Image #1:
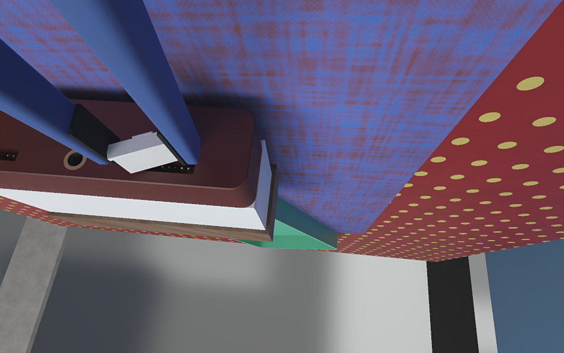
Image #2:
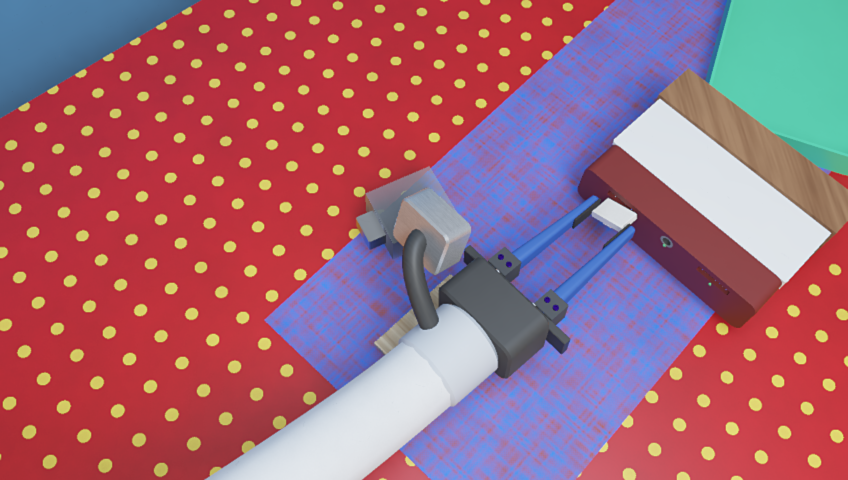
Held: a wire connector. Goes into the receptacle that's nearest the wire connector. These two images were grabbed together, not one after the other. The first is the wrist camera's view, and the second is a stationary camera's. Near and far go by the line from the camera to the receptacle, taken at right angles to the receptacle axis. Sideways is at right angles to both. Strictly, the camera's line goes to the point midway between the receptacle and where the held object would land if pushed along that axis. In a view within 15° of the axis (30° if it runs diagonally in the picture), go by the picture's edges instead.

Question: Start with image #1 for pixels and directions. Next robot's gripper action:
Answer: Turn the wire connector 22° clockwise, as seen from its tail end. Move the wire connector 0.6 mm down in the image and 2.7 mm closer to the camera. Then push it straight in.
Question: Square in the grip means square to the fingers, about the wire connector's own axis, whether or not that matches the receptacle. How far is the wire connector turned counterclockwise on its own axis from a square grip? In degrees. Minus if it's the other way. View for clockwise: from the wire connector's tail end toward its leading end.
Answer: 17
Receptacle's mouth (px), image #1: [164, 165]
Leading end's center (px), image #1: [160, 159]
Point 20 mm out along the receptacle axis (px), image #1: [143, 145]
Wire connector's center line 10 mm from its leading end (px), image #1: [151, 150]
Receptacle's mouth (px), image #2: [622, 204]
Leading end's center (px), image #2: [622, 208]
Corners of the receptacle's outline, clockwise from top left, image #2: [609, 190], [637, 214], [635, 218], [607, 194]
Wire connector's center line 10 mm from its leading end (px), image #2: [613, 216]
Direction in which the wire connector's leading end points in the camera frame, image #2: [0.74, -0.59, 0.33]
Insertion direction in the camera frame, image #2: [0.72, -0.61, 0.33]
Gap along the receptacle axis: 1.4 mm
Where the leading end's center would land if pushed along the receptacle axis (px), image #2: [623, 207]
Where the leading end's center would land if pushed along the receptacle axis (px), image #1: [161, 161]
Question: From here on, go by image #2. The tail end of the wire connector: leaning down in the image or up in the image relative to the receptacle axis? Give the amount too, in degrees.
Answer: 2° up
